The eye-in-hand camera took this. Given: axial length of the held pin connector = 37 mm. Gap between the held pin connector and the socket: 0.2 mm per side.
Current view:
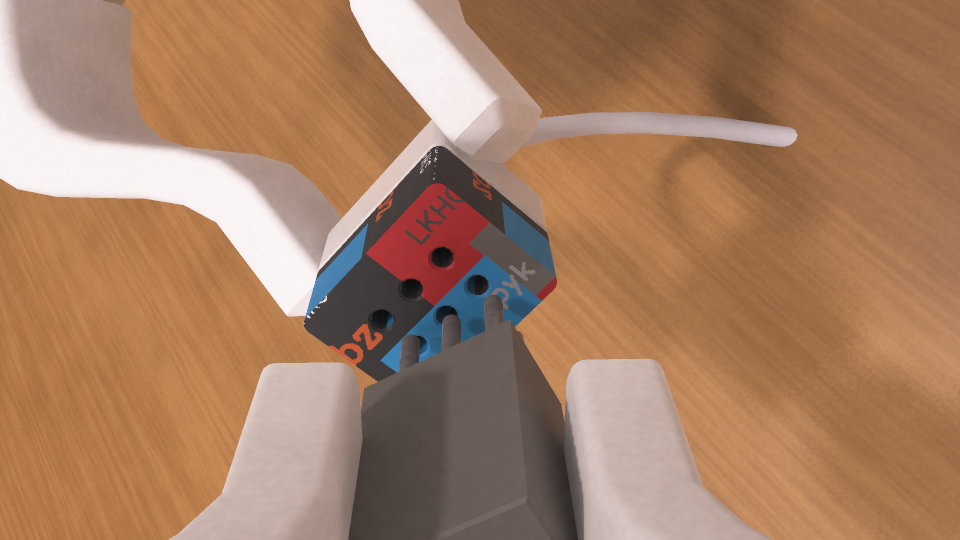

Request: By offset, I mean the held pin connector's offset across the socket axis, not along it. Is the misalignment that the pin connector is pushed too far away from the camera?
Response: Yes
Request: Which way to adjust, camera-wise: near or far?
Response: Near.
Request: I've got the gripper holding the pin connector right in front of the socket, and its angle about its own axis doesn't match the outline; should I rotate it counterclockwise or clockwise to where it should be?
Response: Rotate it 20° counterclockwise.
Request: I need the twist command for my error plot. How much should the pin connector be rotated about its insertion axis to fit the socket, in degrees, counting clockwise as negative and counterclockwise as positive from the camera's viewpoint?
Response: 20°
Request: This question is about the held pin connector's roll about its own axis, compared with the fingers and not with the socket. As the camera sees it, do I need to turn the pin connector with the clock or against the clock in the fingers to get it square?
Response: with
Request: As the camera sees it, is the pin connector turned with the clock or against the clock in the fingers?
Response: against
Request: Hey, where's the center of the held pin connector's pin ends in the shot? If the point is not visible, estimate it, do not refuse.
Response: [462, 340]
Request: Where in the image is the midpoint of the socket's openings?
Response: [429, 303]
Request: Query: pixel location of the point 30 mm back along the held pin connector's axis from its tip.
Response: [464, 528]
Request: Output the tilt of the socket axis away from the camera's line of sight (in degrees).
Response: 29°
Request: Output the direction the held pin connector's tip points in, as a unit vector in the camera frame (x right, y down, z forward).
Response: [-0.02, -0.45, 0.89]
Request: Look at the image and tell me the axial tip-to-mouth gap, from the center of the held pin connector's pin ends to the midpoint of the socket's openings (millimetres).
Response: 2 mm
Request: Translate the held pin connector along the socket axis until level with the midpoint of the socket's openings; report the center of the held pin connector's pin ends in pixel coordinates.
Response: [462, 329]
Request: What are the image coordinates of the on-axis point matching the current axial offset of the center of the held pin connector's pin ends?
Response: [428, 313]
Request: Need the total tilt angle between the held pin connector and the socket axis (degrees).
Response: 0°
